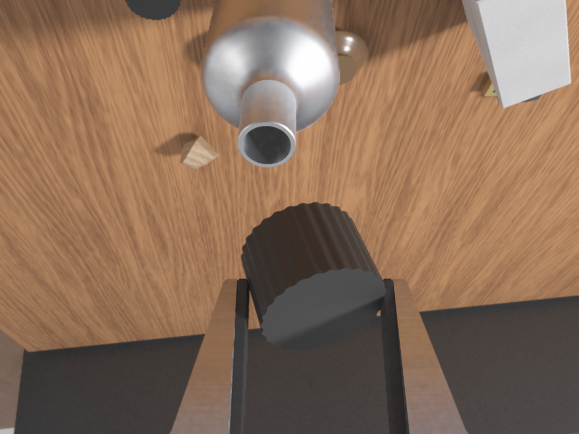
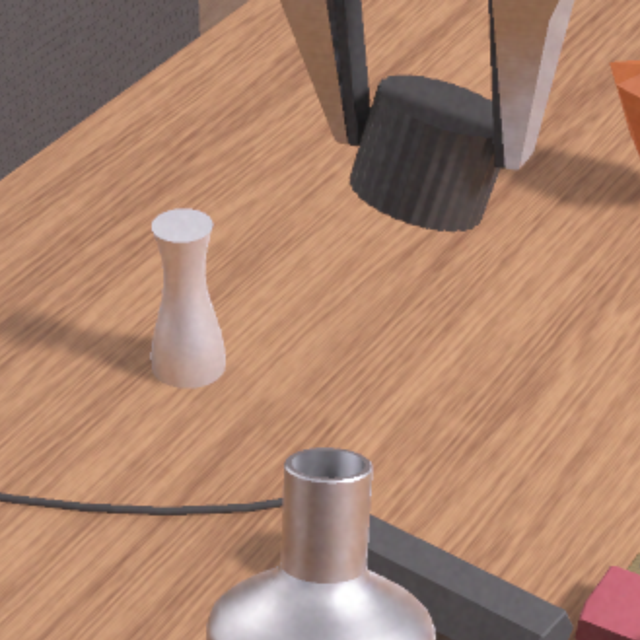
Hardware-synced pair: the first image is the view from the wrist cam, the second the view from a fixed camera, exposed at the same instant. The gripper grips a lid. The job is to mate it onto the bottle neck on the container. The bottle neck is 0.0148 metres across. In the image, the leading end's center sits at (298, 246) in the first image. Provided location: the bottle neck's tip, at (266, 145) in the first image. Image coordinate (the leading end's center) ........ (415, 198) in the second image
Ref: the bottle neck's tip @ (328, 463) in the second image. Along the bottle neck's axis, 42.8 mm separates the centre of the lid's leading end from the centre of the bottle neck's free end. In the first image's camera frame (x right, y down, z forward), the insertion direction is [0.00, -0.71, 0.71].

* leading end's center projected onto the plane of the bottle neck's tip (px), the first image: (297, 111)
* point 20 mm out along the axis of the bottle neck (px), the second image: (334, 347)
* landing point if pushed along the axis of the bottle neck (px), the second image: (397, 454)

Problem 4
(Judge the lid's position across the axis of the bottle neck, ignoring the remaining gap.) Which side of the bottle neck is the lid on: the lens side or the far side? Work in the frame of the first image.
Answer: the lens side

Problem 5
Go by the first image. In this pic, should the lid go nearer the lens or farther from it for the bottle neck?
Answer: Farther

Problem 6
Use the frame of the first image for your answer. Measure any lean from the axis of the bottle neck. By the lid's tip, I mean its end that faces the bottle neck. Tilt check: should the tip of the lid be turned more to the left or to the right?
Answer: right

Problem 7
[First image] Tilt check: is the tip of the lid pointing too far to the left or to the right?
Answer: left
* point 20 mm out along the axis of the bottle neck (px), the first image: (263, 200)
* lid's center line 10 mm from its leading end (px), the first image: (315, 288)
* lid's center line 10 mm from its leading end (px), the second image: (436, 137)
